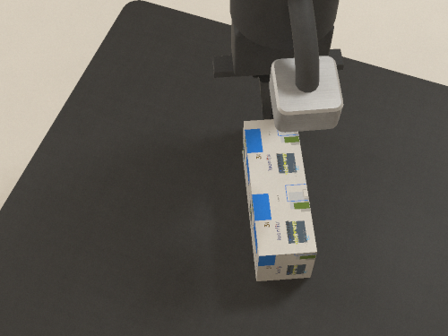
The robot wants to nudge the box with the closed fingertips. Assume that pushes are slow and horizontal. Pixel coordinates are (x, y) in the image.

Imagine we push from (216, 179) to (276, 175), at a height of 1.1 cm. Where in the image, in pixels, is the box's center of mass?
(276, 198)

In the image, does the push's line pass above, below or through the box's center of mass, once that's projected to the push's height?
Above it

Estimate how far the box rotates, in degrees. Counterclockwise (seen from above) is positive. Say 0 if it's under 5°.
-29
